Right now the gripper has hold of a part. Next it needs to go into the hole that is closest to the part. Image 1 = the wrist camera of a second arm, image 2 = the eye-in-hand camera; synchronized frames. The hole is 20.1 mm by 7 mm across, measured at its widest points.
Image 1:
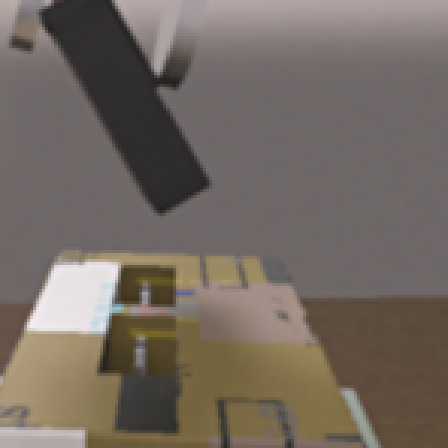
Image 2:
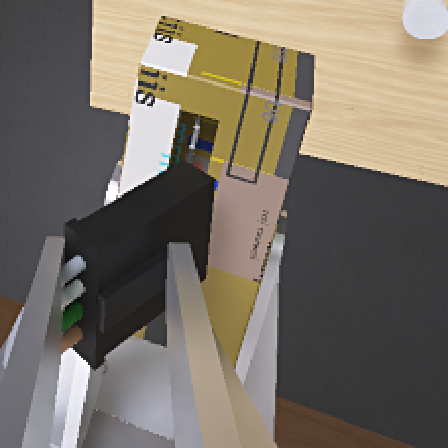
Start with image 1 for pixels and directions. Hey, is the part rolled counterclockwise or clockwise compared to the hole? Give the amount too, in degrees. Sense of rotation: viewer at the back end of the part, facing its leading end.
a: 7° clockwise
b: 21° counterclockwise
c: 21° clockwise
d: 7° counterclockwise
d
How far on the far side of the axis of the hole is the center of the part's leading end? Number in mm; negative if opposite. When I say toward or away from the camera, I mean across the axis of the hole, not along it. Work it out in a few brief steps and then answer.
Image 1: leading end at (175, 191), hole at (145, 283)
Image 2: leading end at (195, 218), hole at (189, 160)
Let g be the gap along the axis, d the offset away from image 1's camera, and s the offset to the right in image 1
s ≈ 3.4 mm
In image 1 it looks 10.3 mm out along the axis: 0.97 g + 0.23 d = 10.3
In image 2 it looks 8.5 mm out along the axis: 0.62 g - 0.78 d - 0.04 s = 8.5
Solving: g = 11.1 mm, d = -2.2 mm
Final answer: -2.2
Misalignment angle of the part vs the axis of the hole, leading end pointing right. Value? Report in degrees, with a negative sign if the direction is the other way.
31
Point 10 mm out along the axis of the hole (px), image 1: (146, 198)
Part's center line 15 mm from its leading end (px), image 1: (110, 80)
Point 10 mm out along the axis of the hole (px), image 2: (178, 197)
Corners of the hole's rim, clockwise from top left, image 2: (179, 109), (219, 120), (198, 209), (161, 197)
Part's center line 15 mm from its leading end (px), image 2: (132, 261)
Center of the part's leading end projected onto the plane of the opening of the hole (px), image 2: (205, 176)
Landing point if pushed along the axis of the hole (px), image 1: (174, 289)
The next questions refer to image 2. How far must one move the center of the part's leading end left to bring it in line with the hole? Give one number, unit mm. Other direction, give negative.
3.5
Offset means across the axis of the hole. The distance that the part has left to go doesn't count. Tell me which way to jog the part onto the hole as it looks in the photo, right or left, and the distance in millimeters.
Left, 3.5 millimeters
